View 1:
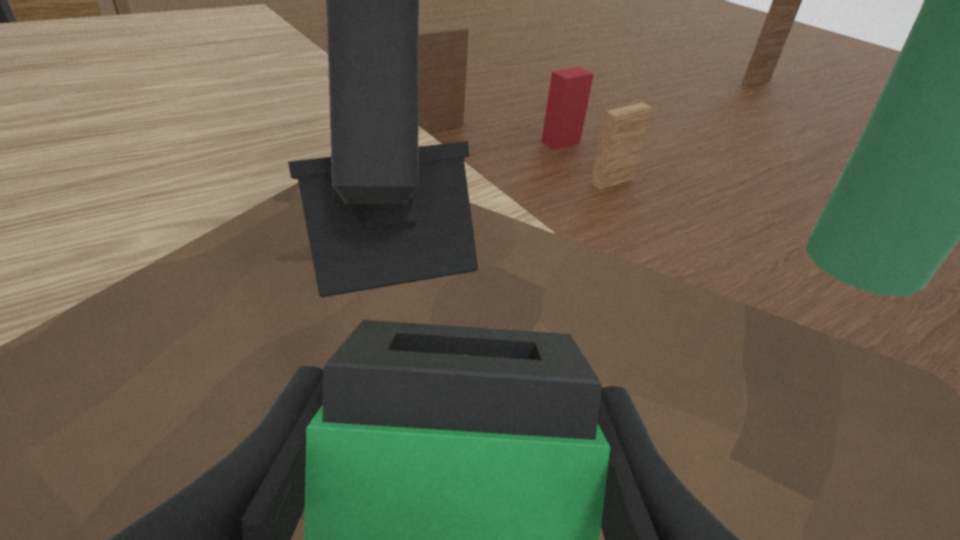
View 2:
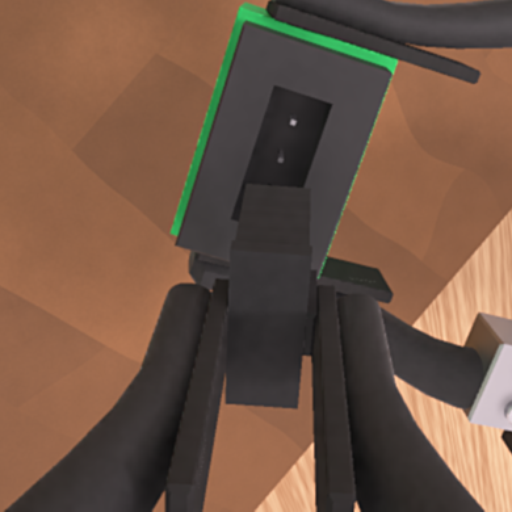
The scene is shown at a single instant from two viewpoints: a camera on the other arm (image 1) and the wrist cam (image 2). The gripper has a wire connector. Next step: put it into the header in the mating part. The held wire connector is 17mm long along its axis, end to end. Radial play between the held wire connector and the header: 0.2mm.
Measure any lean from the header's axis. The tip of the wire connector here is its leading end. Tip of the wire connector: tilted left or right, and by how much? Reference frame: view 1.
Right by 11°
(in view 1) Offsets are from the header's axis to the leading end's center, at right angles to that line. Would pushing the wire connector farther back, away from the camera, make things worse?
No
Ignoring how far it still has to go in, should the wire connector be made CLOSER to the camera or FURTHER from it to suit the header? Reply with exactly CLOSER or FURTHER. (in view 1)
FURTHER
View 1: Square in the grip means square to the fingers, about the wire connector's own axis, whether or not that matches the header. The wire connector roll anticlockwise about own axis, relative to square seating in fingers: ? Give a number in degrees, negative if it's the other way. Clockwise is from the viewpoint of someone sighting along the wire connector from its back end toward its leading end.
0
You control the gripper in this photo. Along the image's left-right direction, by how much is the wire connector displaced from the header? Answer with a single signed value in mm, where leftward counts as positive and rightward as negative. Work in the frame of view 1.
+10 mm
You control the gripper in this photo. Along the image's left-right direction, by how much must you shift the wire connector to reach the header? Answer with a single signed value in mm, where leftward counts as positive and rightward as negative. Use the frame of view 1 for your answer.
-10 mm
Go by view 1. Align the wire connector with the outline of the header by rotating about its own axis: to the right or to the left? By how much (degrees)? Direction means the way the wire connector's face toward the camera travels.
Left, 14 degrees
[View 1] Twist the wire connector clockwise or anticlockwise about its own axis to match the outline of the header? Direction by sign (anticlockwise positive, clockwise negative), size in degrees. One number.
-14
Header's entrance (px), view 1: (465, 345)
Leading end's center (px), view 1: (398, 279)
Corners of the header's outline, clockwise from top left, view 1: (396, 332), (535, 342), (542, 360), (387, 350)
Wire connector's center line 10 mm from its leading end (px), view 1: (387, 207)
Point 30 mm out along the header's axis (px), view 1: (480, 135)
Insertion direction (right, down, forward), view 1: [-0.07, 0.99, 0.15]
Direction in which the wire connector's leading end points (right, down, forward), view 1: [0.13, 0.98, 0.17]
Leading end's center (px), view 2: (274, 252)
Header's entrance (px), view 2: (280, 162)
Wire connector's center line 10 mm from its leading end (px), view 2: (269, 296)
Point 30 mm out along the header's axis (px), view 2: (278, 235)
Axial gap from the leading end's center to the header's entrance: 10 mm
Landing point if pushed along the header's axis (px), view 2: (275, 227)
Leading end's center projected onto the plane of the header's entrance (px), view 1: (394, 346)
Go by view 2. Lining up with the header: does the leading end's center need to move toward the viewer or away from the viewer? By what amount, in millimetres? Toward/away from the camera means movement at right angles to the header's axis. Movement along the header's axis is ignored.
Toward, 10 mm
